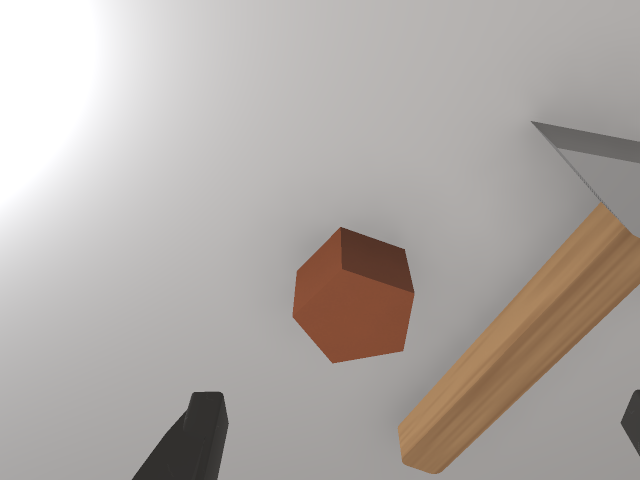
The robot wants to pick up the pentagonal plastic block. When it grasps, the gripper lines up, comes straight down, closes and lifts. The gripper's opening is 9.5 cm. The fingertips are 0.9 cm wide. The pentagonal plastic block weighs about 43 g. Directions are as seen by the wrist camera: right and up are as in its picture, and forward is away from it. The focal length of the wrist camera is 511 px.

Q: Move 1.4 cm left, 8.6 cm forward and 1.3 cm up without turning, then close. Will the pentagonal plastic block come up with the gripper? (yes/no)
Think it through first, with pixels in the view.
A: Open fingertips: [231, 307] and [464, 305]
Their height above the table: 2.2 cm
Way in: clear.
The fingers overlap it by 0.9 cm from their tips.
Width at the pads: 4.5 cm
Once gripped, the pads press on it head-on.
Weight: about 43 g
Center of mass: [355, 296], 0.3 cm horizontally from the middle of where it's gripped
The pads can hold that.
Answer: yes

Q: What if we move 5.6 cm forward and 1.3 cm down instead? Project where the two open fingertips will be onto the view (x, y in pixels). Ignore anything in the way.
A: [257, 392] and [529, 391]

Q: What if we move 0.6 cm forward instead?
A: [230, 400] and [611, 398]

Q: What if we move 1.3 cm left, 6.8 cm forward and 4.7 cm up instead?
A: [224, 224] and [480, 220]
